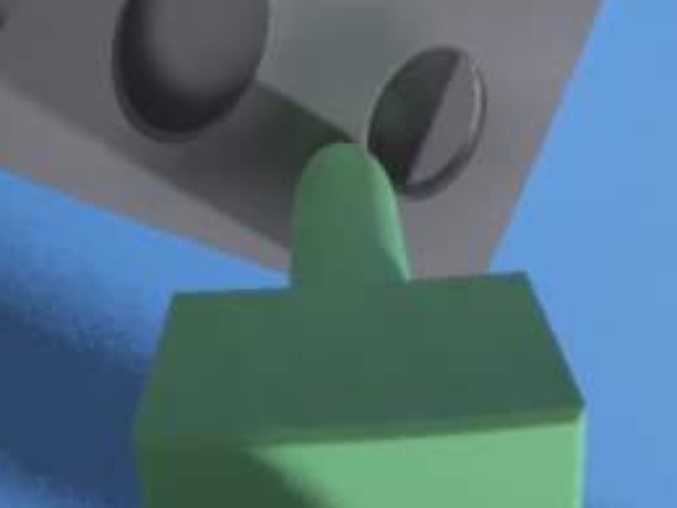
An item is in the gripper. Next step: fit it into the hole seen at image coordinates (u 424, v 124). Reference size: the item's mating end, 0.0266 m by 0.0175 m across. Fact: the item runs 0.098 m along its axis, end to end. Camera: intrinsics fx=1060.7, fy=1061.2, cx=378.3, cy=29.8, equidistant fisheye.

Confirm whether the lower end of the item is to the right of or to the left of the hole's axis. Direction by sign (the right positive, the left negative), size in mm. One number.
-15.8
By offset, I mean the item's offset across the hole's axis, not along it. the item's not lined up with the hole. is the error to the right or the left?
to the left
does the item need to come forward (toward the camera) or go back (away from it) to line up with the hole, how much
forward, 12.9 mm
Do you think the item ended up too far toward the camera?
No
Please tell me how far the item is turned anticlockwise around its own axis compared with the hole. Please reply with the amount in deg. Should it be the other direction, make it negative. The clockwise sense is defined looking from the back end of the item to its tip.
24
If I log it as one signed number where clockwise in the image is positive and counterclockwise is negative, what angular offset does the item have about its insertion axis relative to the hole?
-24°
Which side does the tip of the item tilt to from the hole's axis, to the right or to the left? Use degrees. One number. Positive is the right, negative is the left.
0
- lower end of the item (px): (345, 216)
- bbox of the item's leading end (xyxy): [294, 142, 395, 286]
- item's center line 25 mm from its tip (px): (348, 275)
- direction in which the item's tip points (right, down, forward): [-0.05, -0.19, 0.98]
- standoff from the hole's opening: 3.6 mm
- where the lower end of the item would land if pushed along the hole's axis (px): (344, 209)
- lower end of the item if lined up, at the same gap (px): (426, 130)
